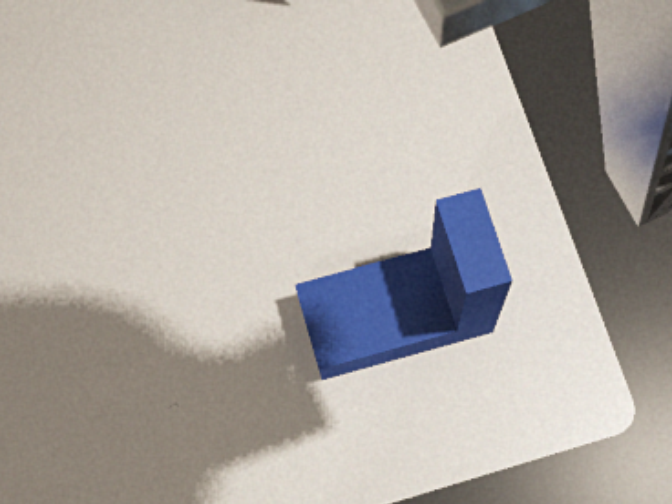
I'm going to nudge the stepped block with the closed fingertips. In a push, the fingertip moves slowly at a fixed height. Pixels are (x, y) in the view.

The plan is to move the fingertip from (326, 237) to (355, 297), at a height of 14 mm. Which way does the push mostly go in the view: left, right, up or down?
down

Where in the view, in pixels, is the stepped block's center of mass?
(420, 293)

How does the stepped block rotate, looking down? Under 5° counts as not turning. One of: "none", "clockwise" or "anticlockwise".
anticlockwise
